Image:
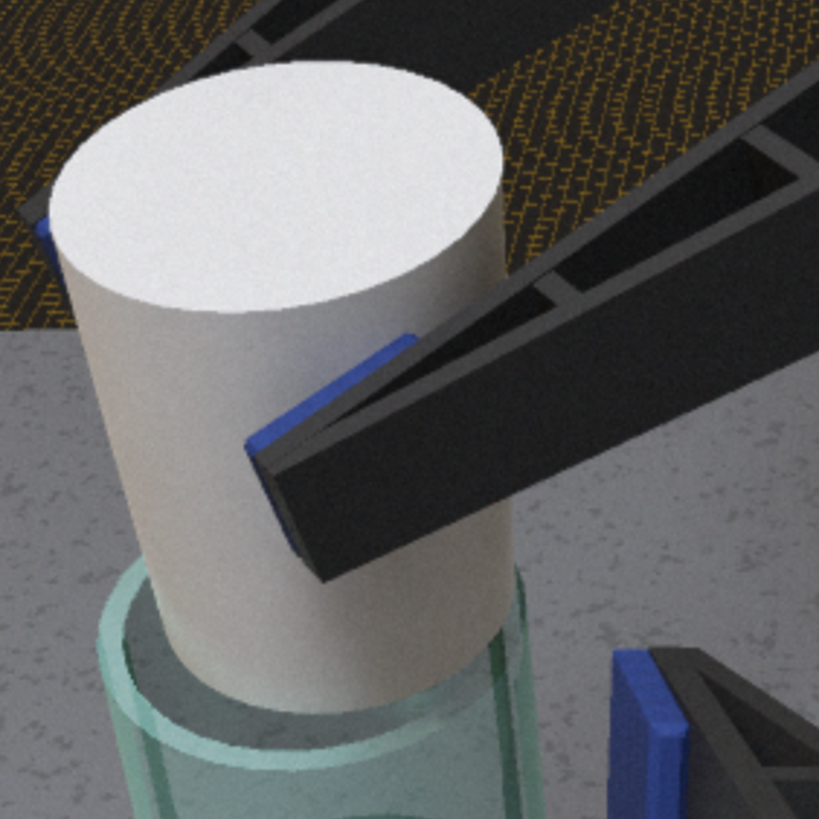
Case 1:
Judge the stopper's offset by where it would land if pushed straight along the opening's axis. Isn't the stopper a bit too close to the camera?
Yes
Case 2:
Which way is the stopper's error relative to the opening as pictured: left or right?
Right
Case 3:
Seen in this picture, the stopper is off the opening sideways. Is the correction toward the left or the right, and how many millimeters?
Toward the left, 3 mm
